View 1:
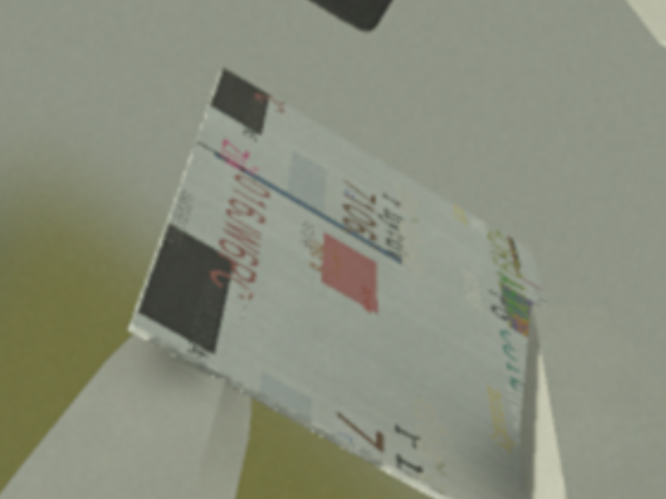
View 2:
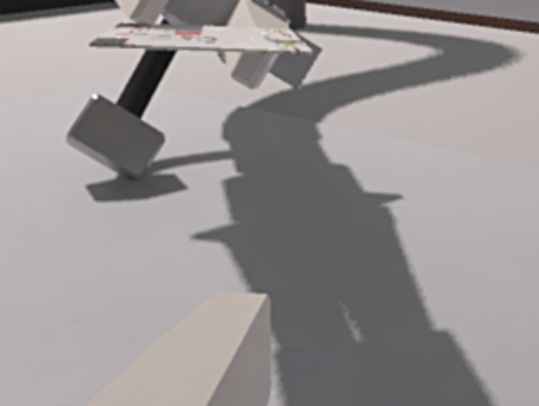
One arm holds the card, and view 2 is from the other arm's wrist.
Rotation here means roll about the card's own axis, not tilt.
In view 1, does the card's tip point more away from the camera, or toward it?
Away
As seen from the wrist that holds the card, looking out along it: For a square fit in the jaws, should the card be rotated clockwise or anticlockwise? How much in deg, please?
Anticlockwise, 30°
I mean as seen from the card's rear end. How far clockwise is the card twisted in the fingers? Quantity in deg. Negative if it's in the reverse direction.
30
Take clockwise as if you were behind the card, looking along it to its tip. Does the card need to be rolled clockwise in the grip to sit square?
No
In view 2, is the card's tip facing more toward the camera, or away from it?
Toward
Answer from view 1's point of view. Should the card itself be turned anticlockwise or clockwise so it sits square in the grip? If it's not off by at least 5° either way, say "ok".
Anticlockwise
